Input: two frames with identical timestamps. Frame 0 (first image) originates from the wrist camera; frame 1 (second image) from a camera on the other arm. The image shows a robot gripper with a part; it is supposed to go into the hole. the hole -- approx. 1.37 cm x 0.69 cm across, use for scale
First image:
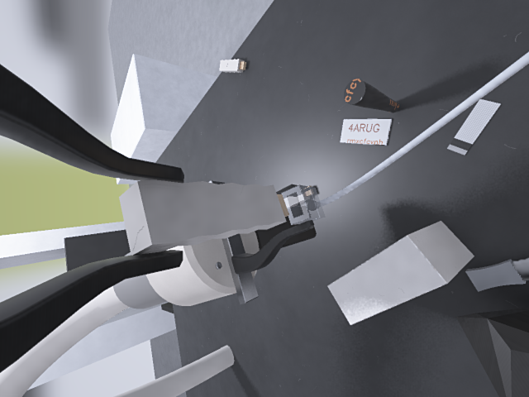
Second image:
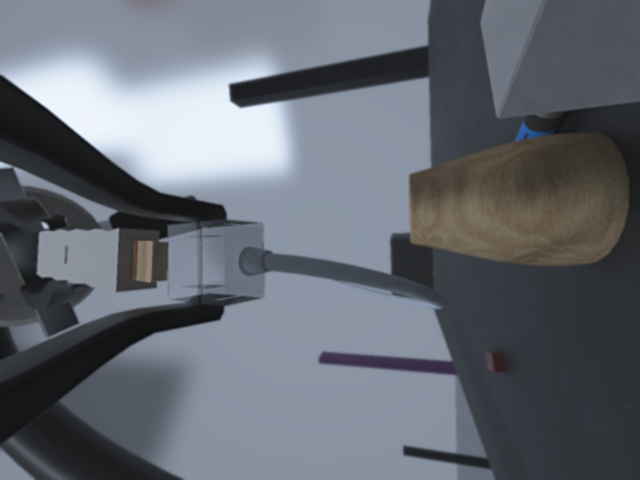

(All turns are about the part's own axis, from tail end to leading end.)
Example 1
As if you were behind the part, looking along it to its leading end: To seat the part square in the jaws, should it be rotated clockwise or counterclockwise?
Clockwise
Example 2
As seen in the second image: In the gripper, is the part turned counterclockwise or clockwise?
Clockwise
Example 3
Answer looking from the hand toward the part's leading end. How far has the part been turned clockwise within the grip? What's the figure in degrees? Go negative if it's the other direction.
-19.1
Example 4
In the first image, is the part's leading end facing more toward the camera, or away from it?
Away
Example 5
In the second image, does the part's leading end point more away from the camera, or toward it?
Toward
